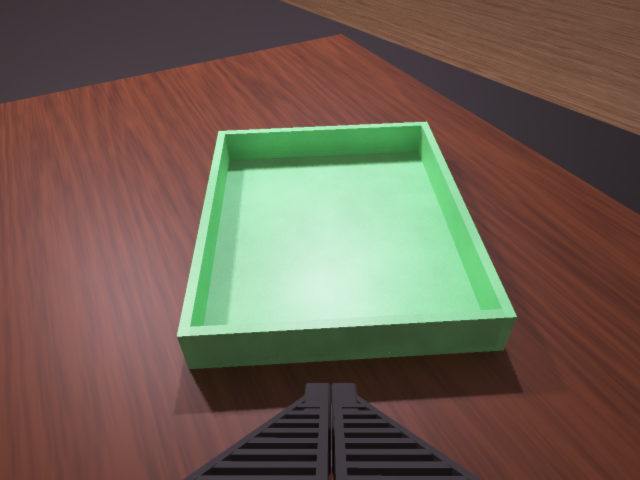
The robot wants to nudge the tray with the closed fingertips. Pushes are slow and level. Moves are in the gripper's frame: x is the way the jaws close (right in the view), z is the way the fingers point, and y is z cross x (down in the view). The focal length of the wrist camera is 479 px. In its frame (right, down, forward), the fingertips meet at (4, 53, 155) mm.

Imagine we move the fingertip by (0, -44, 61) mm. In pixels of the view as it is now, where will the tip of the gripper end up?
(330, 244)

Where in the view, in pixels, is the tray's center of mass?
(333, 226)

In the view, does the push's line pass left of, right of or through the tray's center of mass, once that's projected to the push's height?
Through it

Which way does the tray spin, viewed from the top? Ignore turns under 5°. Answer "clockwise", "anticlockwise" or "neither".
neither
